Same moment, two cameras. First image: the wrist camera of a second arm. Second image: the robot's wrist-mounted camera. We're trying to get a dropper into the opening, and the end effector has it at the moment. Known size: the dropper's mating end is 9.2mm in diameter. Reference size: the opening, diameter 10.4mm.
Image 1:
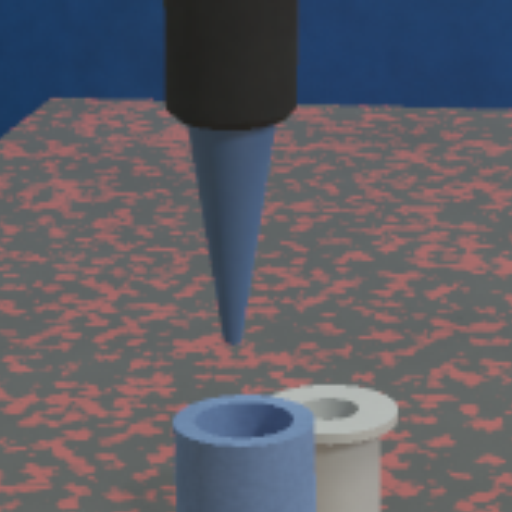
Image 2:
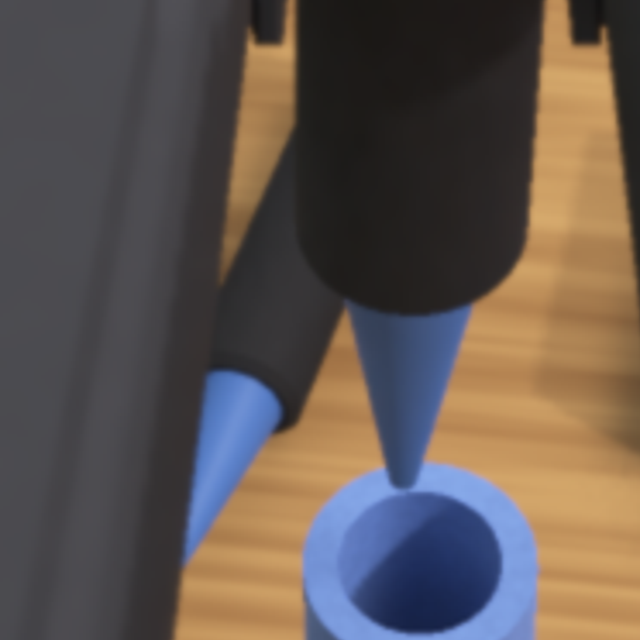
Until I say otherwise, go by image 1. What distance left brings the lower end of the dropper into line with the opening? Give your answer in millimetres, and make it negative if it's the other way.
-1
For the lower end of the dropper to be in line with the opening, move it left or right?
right
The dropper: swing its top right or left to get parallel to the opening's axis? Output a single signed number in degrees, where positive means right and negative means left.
-1
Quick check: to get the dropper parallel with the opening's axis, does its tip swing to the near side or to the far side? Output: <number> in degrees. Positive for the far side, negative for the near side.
-2
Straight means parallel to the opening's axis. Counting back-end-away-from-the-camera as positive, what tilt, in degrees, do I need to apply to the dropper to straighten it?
2 degrees
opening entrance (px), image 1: (243, 419)
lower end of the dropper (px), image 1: (232, 341)
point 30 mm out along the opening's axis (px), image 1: (237, 139)
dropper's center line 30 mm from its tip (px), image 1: (231, 57)
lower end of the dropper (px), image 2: (402, 477)
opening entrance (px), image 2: (420, 561)
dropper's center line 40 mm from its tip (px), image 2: (418, 42)
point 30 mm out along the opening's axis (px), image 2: (421, 254)
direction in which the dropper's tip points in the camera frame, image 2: [-0.03, 0.75, 0.66]
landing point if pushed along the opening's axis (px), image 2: (403, 557)
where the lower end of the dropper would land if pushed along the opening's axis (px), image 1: (234, 418)
